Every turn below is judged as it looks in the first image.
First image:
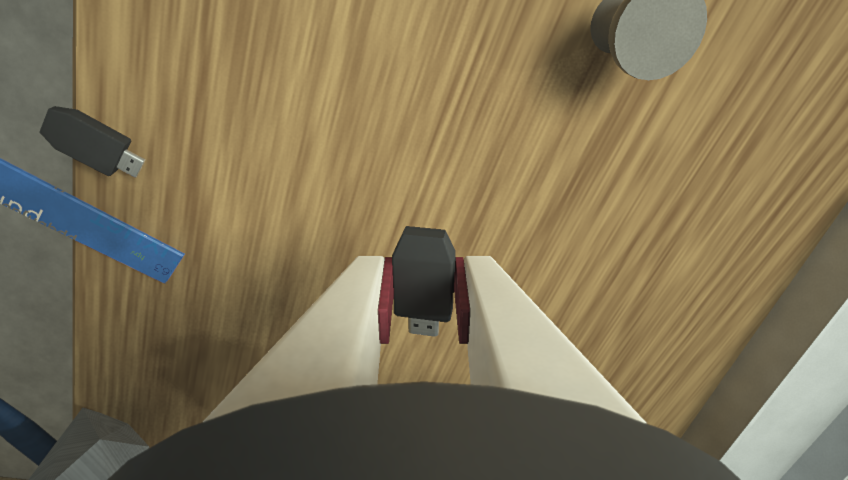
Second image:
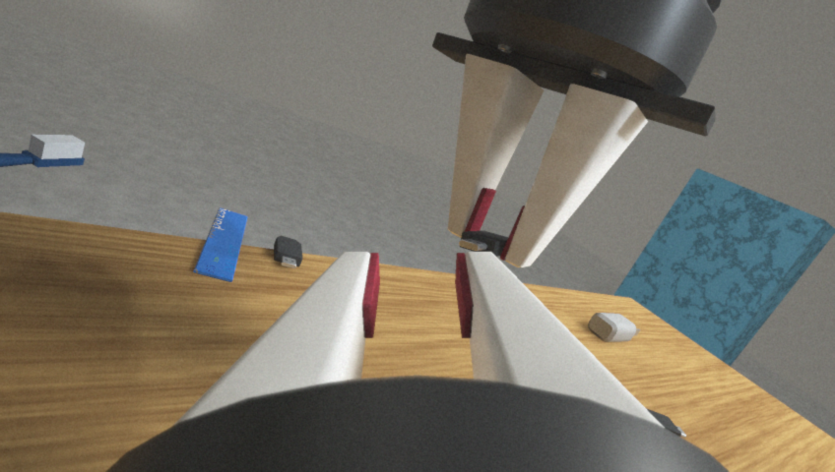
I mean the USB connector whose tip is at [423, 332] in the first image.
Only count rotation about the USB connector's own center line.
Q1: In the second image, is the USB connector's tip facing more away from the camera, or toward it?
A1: Toward

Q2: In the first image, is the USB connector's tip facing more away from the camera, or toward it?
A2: Away

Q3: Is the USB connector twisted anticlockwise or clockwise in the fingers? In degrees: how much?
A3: 10.4 degrees clockwise
